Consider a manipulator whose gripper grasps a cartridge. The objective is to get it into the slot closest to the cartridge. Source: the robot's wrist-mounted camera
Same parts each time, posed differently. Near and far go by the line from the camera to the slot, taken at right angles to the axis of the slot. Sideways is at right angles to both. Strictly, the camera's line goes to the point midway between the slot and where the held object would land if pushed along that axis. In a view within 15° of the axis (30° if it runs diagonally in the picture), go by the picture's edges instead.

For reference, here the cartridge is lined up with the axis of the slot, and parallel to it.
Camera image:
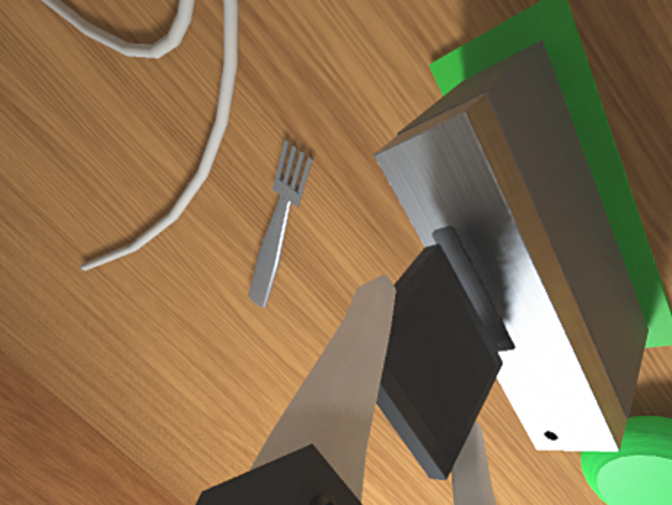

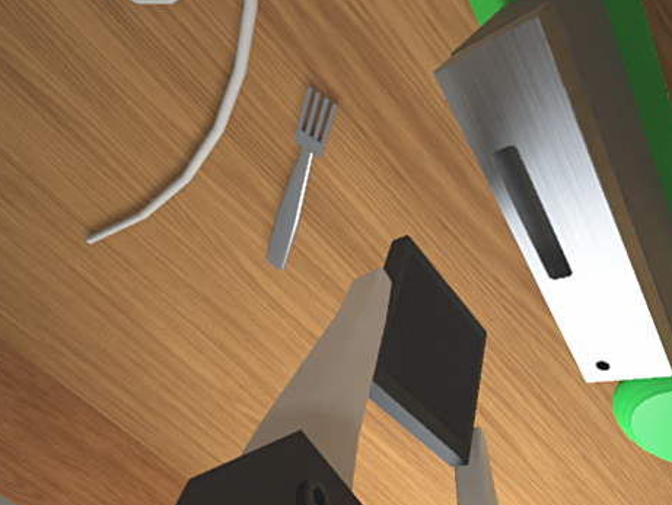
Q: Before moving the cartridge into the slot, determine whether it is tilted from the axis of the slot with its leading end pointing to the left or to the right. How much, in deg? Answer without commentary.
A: Left, 13°
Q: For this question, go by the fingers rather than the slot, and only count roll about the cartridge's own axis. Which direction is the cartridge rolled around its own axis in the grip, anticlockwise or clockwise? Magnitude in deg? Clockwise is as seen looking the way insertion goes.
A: Anticlockwise, 1°
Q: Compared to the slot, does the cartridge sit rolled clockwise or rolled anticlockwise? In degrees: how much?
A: 0°
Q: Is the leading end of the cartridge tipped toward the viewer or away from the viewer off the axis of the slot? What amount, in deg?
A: Toward, 2°
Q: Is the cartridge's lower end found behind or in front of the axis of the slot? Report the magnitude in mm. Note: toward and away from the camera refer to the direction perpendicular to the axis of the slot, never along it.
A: Behind, 19.9 mm
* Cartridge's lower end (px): [443, 290]
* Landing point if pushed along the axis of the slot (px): [474, 236]

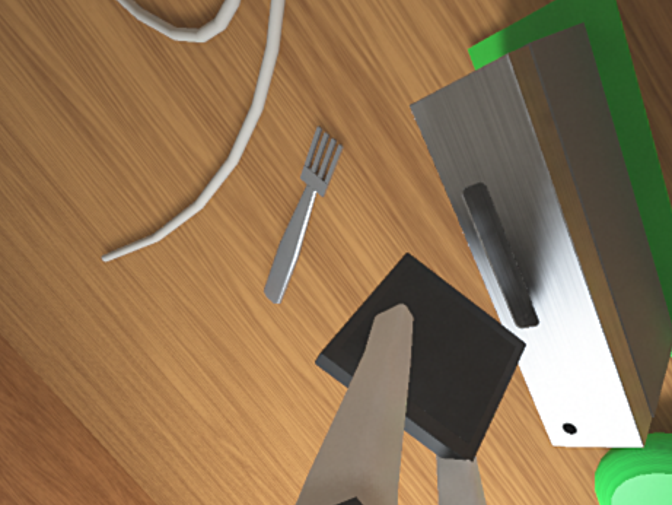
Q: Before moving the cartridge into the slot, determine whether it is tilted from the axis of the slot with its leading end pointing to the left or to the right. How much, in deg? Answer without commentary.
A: Left, 6°
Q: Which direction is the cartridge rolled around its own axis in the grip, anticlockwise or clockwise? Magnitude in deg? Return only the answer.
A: Anticlockwise, 30°
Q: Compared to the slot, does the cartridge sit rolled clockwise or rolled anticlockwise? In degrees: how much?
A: Anticlockwise, 30°
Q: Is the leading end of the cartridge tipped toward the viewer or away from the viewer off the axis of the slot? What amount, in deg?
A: Toward, 3°
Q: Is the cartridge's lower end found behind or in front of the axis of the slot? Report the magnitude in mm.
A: Behind, 14.5 mm
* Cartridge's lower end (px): [463, 303]
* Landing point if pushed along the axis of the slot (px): [479, 284]

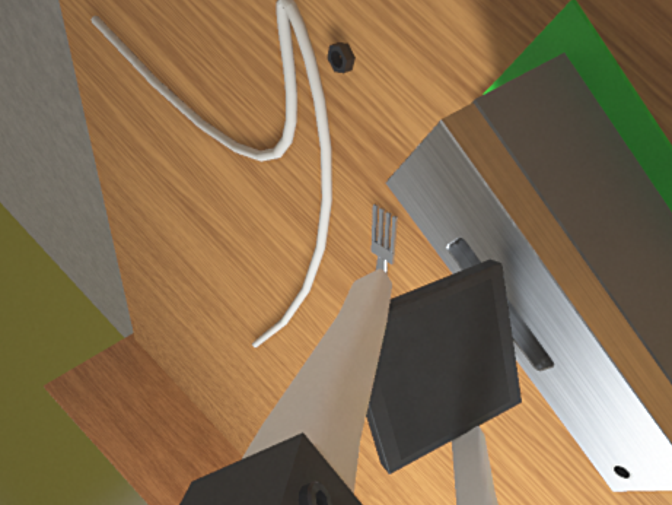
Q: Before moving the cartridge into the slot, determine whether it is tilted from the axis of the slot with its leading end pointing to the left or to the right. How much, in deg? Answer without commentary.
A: Right, 18°
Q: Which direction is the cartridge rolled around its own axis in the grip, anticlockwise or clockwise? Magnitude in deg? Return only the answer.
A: Clockwise, 6°
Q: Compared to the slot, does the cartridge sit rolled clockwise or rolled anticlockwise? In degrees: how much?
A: Clockwise, 28°
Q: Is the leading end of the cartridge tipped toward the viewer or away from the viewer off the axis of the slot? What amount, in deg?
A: Toward, 10°
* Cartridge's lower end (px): [506, 334]
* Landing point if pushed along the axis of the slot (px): [519, 321]

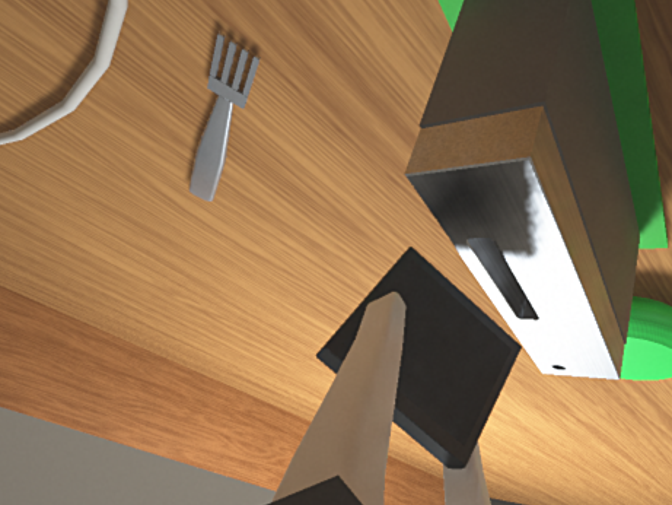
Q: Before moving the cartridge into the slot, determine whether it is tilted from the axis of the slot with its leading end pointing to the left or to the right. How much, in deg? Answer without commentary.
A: Right, 11°
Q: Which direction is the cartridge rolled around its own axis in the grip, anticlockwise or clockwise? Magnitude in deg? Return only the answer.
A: Anticlockwise, 24°
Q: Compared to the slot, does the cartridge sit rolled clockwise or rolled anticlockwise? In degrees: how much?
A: Anticlockwise, 36°
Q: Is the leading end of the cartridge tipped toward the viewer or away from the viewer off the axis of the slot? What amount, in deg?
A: Away, 22°
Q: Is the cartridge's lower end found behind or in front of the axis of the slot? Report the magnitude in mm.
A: In front, 0.6 mm
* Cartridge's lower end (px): [462, 301]
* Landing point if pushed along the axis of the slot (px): [469, 274]

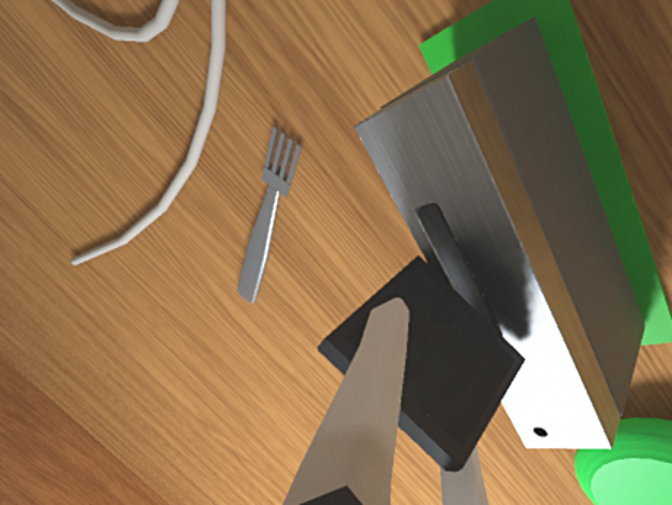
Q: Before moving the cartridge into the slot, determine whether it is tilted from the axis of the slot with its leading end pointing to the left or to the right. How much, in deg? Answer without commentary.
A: Right, 4°
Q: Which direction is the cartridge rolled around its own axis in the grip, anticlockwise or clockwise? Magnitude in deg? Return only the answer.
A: Anticlockwise, 27°
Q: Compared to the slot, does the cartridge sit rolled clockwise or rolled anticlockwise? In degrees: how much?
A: Anticlockwise, 27°
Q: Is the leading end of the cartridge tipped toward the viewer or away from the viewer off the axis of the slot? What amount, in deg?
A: Away, 3°
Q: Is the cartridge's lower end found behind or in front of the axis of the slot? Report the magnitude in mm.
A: Behind, 8.9 mm
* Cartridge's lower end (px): [467, 312]
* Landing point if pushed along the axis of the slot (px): [471, 306]

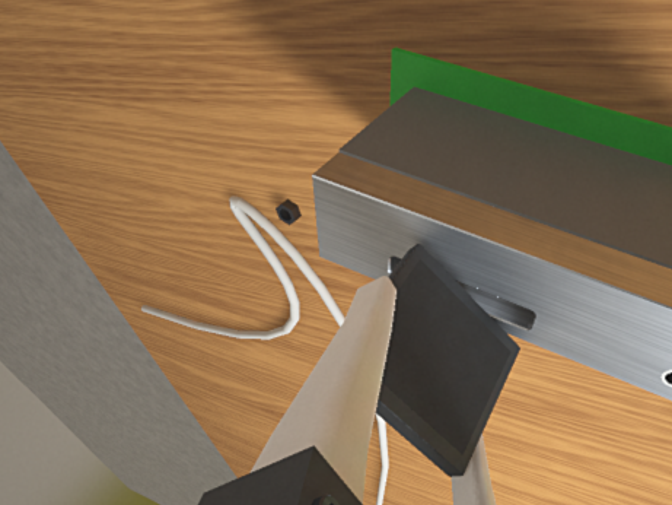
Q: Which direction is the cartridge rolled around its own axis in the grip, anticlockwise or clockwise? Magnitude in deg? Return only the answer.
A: Anticlockwise, 16°
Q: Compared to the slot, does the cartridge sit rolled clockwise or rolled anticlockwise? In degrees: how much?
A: Clockwise, 36°
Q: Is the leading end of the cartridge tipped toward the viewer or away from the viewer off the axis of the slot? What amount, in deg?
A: Toward, 2°
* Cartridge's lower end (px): [466, 300]
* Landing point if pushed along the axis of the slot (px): [468, 297]

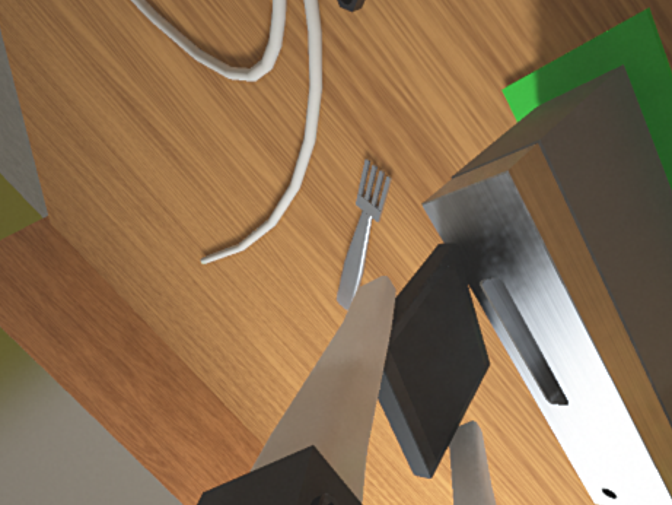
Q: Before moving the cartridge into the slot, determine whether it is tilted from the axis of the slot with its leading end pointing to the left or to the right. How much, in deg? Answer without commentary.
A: Left, 8°
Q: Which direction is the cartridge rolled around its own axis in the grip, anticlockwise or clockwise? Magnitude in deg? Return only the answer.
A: Clockwise, 13°
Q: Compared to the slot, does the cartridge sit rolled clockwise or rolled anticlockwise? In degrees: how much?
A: Clockwise, 17°
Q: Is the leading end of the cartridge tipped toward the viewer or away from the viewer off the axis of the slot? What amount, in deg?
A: Away, 9°
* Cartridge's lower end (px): [466, 308]
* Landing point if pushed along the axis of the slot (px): [468, 305]
